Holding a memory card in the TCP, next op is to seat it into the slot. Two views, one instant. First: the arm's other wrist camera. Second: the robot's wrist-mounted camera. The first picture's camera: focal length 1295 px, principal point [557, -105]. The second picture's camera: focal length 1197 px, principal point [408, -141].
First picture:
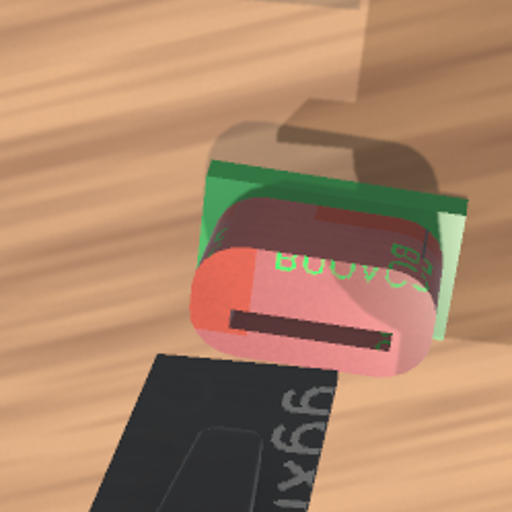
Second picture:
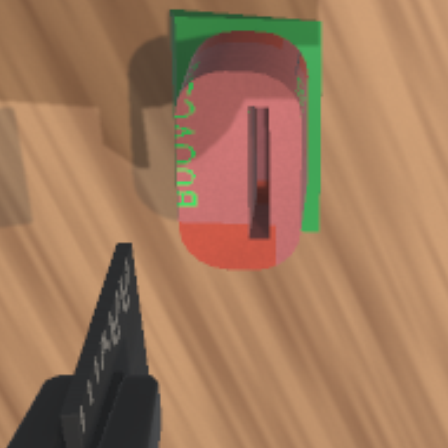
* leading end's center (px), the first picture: [248, 367]
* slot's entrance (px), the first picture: [310, 330]
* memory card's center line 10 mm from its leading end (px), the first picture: [230, 421]
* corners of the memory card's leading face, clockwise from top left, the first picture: [157, 352], [338, 369], [337, 381], [157, 365]
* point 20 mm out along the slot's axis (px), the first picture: [285, 421]
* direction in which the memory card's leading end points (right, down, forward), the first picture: [0.00, -0.35, 0.94]
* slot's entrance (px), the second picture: [258, 174]
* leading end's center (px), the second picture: [133, 311]
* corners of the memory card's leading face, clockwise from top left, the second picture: [117, 242], [132, 241], [149, 377], [135, 377]
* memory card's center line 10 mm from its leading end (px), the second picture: [119, 361]
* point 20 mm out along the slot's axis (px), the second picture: [242, 251]
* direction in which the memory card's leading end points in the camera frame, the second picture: [-0.02, -0.33, 0.94]
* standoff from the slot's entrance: 27 mm
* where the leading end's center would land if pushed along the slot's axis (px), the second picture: [169, 197]
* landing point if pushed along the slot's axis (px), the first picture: [288, 246]
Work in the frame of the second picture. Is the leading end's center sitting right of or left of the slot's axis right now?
left
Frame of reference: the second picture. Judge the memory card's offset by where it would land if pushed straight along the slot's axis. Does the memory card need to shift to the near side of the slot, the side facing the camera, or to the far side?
near
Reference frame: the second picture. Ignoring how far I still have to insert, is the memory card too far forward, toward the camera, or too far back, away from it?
It's too far back.
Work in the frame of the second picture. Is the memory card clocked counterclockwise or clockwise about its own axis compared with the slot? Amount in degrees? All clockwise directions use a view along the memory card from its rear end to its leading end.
4° counterclockwise
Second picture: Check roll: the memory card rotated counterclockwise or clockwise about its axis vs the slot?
counterclockwise
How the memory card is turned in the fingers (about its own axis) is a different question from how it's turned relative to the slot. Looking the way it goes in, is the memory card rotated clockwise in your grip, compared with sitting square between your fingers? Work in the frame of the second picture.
No
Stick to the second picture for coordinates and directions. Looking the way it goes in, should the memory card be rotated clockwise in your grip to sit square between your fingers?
Yes
